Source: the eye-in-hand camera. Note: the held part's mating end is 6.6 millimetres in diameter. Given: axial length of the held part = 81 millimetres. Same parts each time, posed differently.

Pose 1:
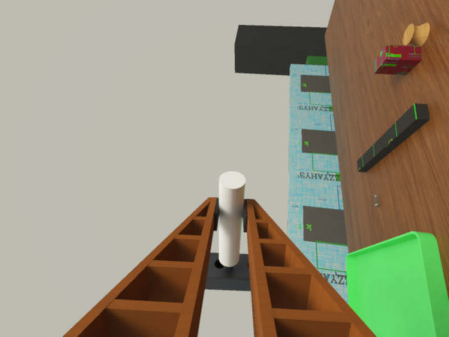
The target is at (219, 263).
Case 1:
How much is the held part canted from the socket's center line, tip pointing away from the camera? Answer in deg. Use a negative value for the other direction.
0
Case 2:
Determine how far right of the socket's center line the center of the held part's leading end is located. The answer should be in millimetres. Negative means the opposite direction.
6.4
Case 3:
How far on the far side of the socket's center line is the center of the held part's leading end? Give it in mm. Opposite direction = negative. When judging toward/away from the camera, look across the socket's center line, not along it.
-3.2
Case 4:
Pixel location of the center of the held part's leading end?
(228, 267)
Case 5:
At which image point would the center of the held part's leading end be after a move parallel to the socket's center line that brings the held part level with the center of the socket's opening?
(228, 268)
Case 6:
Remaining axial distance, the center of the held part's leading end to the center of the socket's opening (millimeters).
1.1 mm

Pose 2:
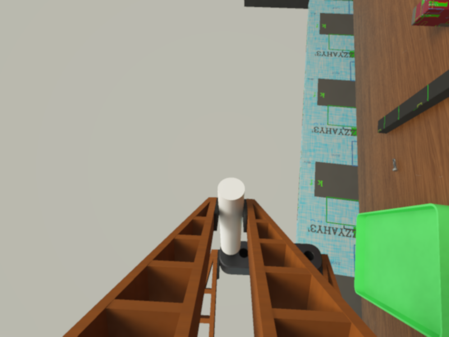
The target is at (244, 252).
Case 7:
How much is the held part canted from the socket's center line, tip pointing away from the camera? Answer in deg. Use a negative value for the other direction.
0
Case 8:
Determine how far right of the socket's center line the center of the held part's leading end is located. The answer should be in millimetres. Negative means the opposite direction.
-9.8
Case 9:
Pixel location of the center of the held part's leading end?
(230, 252)
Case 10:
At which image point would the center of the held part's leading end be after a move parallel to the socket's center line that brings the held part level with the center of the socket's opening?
(230, 252)
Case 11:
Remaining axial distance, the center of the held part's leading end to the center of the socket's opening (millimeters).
1.3 mm

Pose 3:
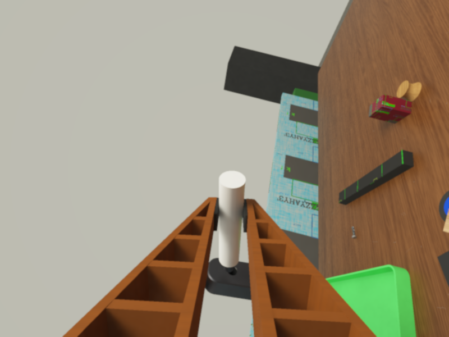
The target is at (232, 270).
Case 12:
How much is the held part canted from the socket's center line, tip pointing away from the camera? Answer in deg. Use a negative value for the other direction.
6
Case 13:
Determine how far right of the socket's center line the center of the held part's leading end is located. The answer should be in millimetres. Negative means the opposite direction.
-3.0
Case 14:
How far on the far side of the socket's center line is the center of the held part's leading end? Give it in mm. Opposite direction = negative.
-6.0
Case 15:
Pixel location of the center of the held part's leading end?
(228, 268)
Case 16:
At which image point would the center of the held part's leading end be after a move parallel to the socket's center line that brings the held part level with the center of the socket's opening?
(225, 275)
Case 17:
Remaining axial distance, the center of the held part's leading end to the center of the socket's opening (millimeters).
9.1 mm

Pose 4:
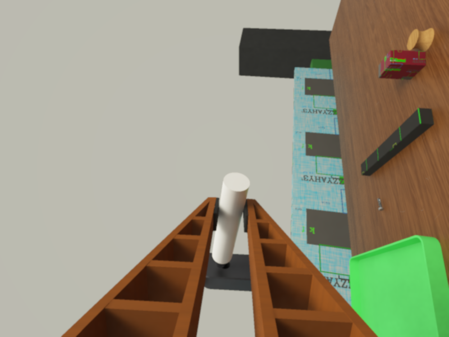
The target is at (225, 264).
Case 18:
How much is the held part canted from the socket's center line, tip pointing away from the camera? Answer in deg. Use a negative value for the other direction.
3
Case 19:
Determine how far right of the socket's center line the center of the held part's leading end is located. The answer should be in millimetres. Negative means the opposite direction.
-3.4
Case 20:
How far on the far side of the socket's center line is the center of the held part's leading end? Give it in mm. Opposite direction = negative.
-2.8
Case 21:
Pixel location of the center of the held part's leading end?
(220, 263)
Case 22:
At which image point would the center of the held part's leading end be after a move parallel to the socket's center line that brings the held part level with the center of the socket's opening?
(220, 267)
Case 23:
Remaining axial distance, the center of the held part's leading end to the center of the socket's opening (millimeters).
5.0 mm

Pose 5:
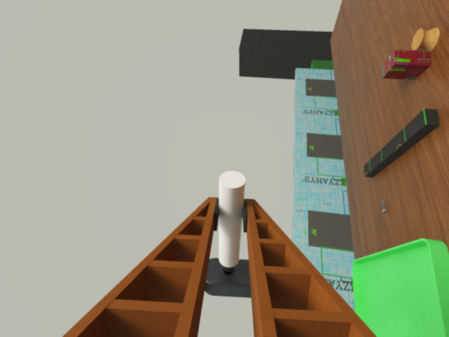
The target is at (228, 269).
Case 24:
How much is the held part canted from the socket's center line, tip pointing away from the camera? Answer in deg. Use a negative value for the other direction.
0
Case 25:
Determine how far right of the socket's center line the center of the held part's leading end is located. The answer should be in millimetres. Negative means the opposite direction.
0.0
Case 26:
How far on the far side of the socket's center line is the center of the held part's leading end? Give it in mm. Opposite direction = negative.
0.0
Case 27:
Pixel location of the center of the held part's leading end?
(228, 268)
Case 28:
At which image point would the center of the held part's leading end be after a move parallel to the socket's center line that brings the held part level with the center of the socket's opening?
(228, 269)
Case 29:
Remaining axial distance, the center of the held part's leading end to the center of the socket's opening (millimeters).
2.2 mm

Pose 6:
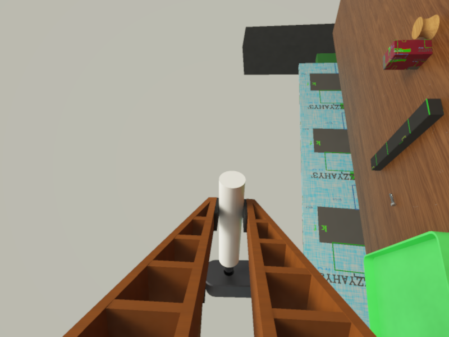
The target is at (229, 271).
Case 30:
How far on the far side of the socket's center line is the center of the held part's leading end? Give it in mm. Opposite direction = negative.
-1.3
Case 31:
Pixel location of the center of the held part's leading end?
(228, 268)
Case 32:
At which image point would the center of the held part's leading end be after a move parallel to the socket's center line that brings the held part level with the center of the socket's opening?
(229, 272)
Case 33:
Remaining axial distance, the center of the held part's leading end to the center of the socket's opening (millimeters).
6.0 mm

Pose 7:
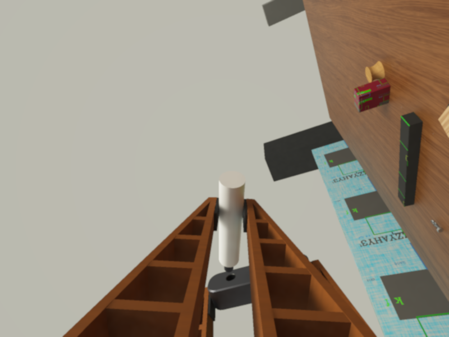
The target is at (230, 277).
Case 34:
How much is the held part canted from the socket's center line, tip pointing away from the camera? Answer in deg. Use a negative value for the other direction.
30
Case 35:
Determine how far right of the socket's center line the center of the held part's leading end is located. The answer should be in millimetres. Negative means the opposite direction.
1.0
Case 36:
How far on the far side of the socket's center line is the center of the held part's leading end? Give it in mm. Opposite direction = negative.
-5.6
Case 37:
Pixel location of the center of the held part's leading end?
(228, 268)
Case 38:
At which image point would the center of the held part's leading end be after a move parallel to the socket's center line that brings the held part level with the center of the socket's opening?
(233, 281)
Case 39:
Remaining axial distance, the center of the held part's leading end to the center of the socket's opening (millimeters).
10.6 mm

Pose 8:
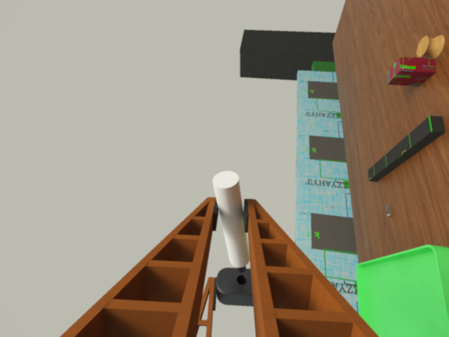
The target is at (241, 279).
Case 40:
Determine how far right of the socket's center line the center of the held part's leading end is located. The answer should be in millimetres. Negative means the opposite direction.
-1.1
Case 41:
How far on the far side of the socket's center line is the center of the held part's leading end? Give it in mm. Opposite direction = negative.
1.8
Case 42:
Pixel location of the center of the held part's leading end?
(241, 268)
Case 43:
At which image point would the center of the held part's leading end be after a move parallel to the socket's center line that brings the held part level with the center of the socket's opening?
(240, 277)
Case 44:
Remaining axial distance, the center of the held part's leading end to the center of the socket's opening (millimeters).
11.3 mm
